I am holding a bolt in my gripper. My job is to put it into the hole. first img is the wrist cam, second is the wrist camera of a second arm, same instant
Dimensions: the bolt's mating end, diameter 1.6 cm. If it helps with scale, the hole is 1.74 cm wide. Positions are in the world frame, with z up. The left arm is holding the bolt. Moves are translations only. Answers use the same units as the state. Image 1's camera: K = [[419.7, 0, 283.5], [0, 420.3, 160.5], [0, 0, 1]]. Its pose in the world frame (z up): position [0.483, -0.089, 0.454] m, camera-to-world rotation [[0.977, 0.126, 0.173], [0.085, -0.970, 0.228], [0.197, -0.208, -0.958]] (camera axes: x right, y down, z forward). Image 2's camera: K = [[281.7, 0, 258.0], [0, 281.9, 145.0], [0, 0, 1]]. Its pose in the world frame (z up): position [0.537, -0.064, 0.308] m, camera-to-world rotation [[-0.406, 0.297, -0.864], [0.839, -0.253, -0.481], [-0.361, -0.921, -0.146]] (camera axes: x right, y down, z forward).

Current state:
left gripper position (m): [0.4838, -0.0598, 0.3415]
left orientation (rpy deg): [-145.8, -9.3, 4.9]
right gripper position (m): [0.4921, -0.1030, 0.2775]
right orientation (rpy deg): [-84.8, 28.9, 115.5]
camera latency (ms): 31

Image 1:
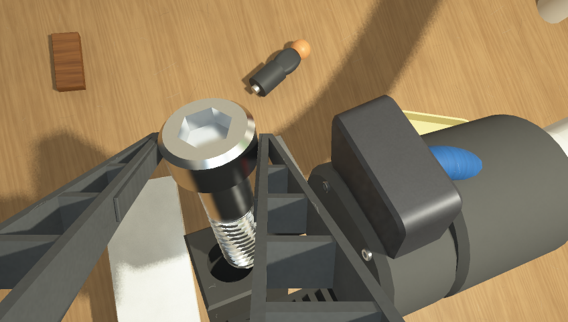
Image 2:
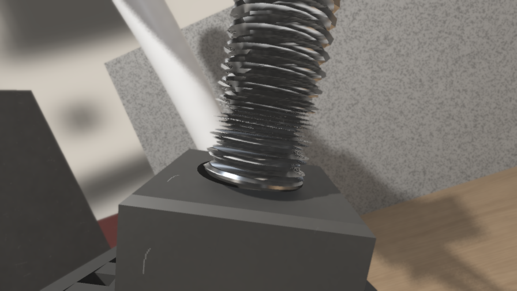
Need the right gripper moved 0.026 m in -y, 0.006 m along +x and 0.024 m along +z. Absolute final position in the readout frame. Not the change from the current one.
[0.4981, -0.1290, 0.3015]
